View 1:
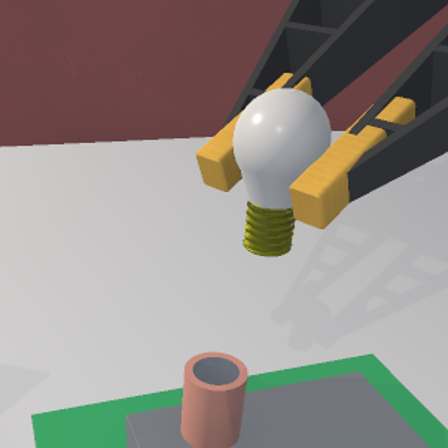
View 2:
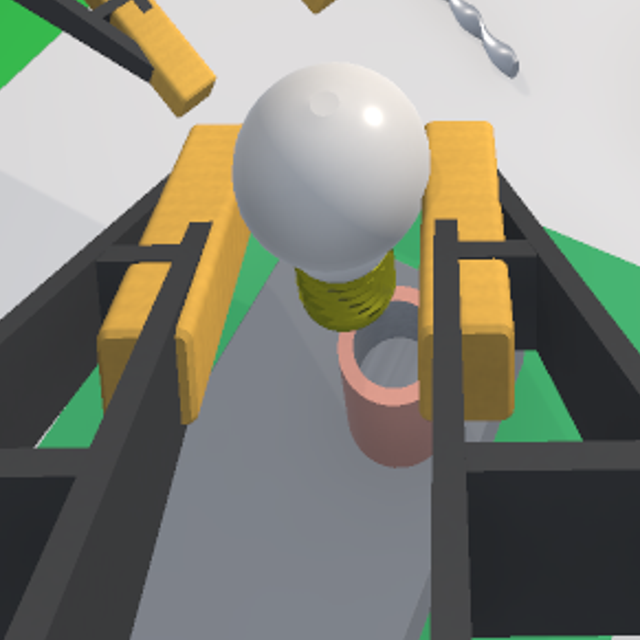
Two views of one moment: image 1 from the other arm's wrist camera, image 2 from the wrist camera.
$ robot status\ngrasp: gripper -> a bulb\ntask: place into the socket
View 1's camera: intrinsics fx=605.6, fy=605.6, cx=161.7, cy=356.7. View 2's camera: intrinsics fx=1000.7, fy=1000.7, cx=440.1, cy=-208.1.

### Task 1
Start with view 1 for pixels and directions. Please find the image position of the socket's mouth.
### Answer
[216, 370]
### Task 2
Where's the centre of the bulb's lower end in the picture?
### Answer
[266, 246]
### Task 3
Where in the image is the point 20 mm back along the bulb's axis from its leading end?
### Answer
[278, 164]
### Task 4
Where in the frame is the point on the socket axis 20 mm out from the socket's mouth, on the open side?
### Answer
[222, 307]
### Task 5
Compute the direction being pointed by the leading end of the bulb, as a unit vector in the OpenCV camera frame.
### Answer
[-0.02, 0.81, 0.59]
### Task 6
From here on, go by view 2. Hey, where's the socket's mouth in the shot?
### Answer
[395, 343]
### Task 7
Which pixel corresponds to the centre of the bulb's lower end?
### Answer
[347, 284]
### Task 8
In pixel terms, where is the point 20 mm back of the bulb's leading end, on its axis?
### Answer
[335, 191]
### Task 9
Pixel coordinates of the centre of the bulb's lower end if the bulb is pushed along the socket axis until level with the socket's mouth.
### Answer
[363, 412]
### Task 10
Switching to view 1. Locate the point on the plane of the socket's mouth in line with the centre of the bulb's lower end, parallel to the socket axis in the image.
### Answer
[250, 364]
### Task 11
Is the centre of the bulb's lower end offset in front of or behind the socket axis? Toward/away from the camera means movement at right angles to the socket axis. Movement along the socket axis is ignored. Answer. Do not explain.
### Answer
behind
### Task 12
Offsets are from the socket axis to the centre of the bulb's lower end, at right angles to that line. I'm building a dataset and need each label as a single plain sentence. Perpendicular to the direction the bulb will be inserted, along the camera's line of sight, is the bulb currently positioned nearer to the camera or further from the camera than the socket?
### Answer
It is positioned further from the camera.
